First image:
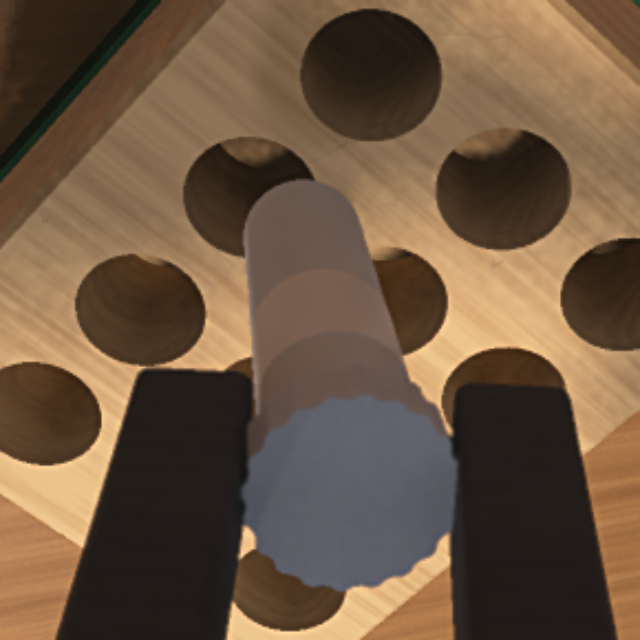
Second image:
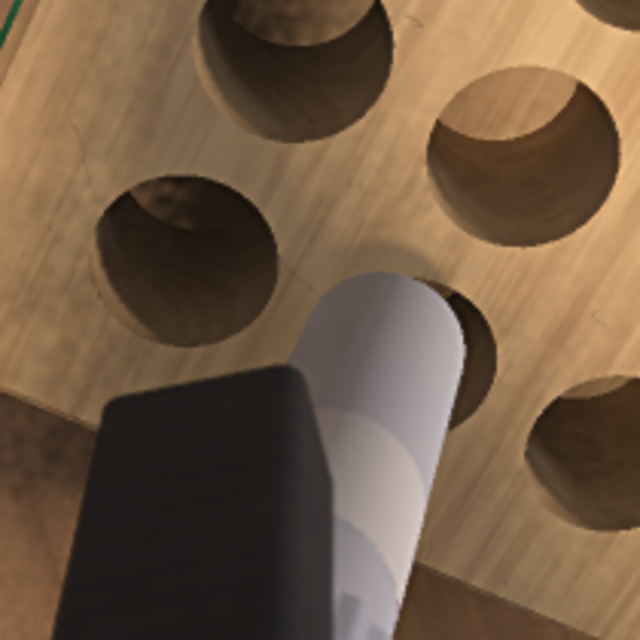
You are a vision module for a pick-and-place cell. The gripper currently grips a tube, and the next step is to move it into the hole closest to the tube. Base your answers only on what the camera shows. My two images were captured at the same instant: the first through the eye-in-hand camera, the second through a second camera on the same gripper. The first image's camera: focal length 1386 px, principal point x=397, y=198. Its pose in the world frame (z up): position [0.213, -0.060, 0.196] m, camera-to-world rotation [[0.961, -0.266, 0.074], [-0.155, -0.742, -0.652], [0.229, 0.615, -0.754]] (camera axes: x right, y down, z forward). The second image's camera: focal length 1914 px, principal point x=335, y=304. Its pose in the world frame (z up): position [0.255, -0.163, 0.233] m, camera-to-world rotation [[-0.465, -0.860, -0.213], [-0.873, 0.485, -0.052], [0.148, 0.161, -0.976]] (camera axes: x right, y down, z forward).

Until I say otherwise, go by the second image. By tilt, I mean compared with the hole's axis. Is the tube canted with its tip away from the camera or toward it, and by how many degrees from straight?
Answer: Tip away from the camera, 6°
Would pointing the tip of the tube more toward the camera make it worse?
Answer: No
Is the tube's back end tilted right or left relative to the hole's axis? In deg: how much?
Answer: Left, 9°
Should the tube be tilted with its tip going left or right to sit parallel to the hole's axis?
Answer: Left
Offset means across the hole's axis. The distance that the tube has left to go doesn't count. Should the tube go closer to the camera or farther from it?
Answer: Farther
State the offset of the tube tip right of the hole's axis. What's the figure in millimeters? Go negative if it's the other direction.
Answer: -1.7
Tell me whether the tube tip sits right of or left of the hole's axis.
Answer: Left
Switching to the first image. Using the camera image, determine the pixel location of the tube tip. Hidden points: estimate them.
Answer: x=302, y=233
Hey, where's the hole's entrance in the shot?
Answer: x=251, y=199
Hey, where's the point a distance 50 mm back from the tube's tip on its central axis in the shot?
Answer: x=338, y=419
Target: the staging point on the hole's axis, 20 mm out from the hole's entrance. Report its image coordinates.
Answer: x=234, y=274
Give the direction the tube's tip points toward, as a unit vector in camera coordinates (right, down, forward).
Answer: [-0.13, -0.32, 0.94]
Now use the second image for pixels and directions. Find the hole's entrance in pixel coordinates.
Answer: x=404, y=361
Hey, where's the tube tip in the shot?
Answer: x=385, y=344
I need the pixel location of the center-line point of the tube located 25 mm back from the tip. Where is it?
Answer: x=341, y=462
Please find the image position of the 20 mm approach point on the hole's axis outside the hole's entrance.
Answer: x=414, y=467
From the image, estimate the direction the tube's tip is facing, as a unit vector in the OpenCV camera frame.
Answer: [0.16, -0.35, 0.92]
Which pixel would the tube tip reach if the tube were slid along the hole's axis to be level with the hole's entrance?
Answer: x=381, y=296
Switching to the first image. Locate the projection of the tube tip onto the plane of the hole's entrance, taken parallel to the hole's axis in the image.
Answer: x=307, y=197
